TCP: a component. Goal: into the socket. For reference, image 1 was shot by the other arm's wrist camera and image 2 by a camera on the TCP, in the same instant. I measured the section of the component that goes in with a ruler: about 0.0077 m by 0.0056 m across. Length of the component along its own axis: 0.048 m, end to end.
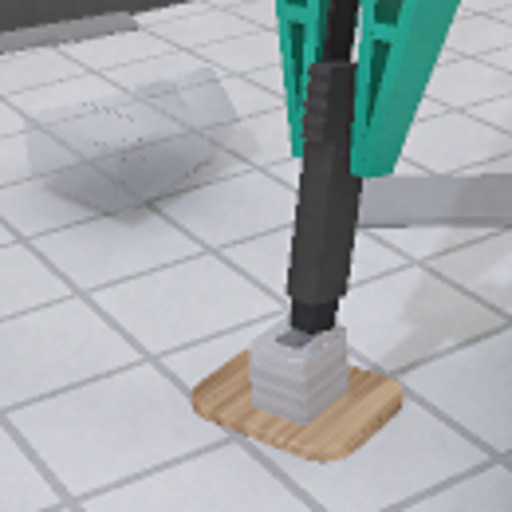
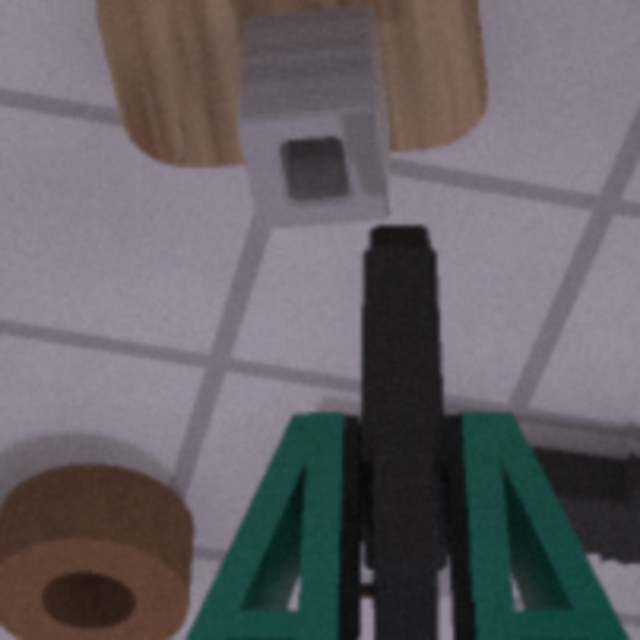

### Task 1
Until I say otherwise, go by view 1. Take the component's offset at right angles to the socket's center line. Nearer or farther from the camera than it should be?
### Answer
nearer

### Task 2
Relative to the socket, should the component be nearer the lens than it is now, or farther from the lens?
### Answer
Farther

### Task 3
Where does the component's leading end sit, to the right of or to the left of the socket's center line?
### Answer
Right

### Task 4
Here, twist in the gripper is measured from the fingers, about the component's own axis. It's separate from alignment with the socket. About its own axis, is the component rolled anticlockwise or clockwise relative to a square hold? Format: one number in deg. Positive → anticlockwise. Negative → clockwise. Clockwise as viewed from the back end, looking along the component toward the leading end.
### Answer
0

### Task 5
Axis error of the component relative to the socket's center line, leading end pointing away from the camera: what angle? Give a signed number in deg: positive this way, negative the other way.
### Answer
-11

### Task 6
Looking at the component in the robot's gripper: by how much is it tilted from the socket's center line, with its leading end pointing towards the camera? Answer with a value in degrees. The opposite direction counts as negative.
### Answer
11
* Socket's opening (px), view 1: [298, 334]
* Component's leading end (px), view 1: [312, 327]
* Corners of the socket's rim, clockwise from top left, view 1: [272, 339], [297, 321], [323, 329], [298, 348]
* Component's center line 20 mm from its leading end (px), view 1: [326, 220]
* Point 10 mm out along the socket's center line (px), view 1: [295, 288]
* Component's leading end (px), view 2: [399, 259]
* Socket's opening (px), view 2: [315, 172]
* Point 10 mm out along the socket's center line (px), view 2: [313, 253]
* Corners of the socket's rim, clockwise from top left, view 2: [277, 144], [341, 138], [351, 199], [289, 204]
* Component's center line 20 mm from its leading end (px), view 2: [402, 394]
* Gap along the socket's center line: 6.6 mm
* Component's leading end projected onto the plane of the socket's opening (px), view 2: [398, 205]
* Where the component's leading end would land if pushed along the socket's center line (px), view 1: [313, 358]

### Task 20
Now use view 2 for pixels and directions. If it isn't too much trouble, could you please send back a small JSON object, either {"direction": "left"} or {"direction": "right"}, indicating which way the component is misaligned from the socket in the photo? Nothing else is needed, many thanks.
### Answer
{"direction": "right"}

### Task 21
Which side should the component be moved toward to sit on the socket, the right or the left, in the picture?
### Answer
left
